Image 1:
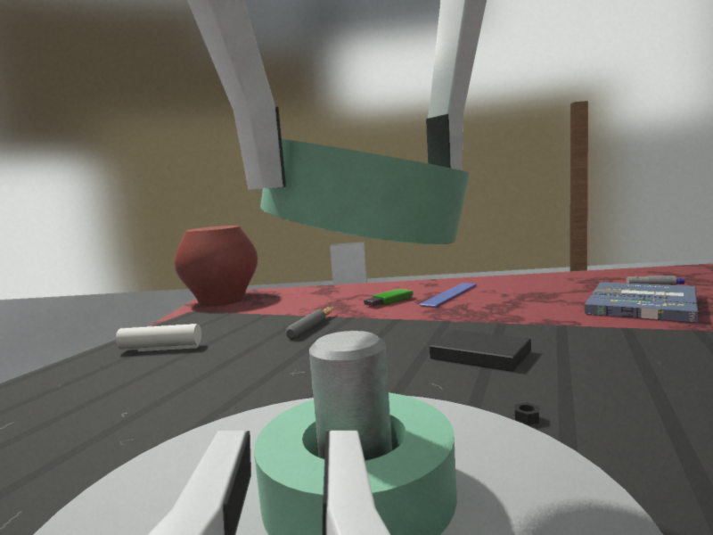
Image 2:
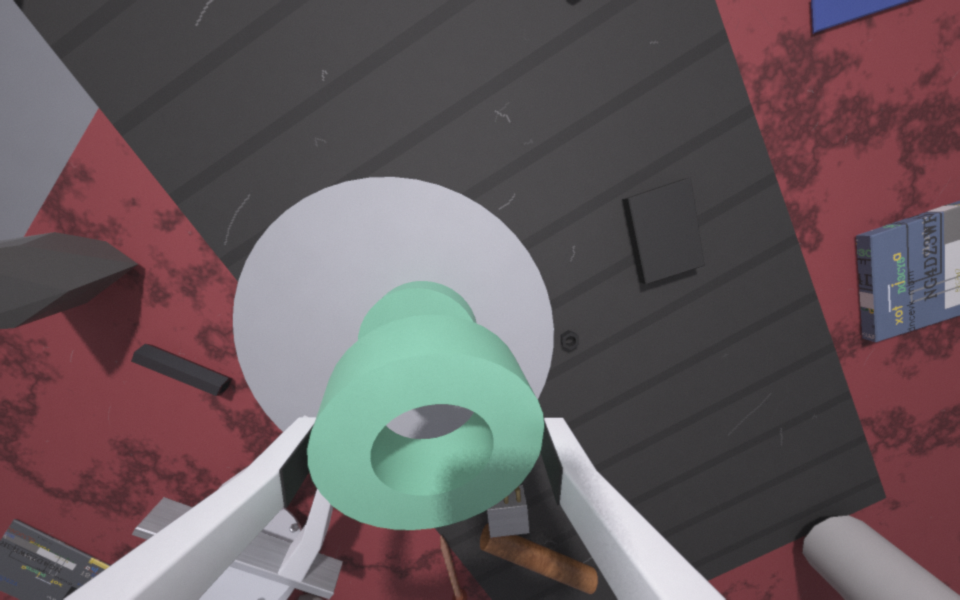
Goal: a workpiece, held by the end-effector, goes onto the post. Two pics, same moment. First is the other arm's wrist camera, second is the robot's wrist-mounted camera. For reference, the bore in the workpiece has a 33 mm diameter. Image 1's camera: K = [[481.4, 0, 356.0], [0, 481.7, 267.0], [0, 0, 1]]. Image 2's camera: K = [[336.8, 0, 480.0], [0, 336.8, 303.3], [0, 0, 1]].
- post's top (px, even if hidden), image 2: x=408, y=373
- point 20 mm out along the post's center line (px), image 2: x=399, y=397
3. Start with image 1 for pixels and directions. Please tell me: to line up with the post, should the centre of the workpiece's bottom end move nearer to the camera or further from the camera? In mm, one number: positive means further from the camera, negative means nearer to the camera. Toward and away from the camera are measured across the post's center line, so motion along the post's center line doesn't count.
-13
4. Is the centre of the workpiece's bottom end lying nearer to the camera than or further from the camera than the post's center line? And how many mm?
further, 13 mm
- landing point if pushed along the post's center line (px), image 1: x=365, y=326
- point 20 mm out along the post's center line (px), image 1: x=341, y=276
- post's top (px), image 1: x=346, y=340
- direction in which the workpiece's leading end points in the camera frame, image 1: [-0.17, 0.96, 0.20]
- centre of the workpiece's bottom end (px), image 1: x=358, y=222
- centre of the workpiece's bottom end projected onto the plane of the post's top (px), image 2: x=438, y=358
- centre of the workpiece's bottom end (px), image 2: x=429, y=400
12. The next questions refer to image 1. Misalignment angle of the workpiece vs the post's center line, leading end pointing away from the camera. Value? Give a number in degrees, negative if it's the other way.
3
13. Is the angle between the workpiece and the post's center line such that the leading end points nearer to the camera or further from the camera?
further
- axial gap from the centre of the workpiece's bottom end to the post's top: 35 mm
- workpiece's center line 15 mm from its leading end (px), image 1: x=366, y=175
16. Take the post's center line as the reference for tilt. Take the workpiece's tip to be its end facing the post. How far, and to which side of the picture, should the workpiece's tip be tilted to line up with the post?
14° to the right
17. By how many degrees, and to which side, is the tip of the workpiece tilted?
14° to the left
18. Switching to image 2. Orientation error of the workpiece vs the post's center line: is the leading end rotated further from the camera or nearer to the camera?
nearer
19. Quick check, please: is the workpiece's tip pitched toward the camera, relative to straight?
Yes
